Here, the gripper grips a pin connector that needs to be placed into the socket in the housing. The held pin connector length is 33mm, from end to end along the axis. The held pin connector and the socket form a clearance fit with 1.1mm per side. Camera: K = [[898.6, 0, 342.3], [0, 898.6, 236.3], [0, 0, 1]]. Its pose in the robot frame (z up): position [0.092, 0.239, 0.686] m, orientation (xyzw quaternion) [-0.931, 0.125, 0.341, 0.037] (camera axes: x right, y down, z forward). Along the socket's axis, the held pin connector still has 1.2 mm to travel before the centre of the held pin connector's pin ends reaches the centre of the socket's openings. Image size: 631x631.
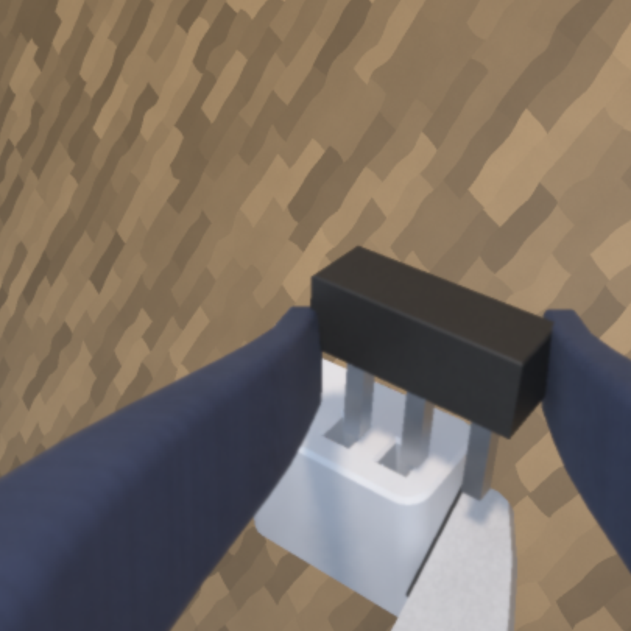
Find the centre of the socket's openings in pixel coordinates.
(345, 429)

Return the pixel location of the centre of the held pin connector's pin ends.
(413, 458)

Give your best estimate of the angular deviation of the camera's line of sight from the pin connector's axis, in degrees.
48

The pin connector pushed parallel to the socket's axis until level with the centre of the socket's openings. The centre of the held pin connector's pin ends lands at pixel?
(413, 463)

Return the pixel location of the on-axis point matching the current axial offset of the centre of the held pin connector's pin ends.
(345, 424)

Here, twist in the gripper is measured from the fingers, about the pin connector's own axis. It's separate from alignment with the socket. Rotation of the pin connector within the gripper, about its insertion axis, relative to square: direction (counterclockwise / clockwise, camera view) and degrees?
clockwise, 30°

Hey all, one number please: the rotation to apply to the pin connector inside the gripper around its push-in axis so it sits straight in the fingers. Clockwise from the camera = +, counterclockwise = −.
-30°

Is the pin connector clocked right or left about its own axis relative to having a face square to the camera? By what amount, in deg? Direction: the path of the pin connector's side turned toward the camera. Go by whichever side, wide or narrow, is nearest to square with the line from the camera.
27° left

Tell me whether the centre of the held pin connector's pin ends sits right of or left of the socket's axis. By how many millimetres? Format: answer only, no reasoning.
12 mm right

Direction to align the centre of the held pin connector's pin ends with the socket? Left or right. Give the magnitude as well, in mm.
12 mm left

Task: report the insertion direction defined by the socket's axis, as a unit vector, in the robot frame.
[-0.50, -0.76, -0.42]

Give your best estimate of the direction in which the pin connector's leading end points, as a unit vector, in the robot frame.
[-0.56, -0.76, -0.33]

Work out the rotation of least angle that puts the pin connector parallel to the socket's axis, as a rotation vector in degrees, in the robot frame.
[4, -4, 3]

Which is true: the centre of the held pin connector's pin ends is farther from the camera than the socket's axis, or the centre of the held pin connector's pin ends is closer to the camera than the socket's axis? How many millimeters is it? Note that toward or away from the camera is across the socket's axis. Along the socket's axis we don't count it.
9 mm closer

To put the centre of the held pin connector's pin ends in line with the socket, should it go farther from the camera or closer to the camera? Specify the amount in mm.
9 mm farther
